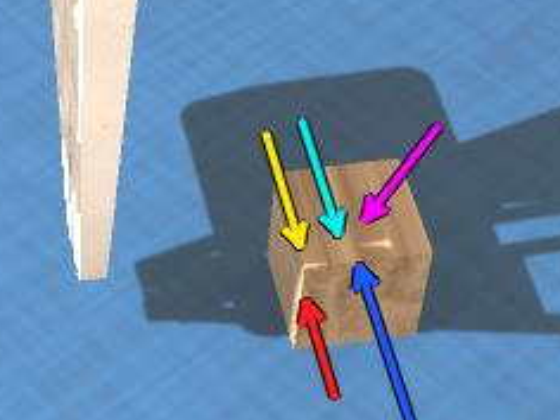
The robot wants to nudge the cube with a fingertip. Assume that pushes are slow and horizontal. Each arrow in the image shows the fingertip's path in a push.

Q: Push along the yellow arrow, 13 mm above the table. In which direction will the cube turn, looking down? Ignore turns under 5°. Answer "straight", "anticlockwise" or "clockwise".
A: anticlockwise
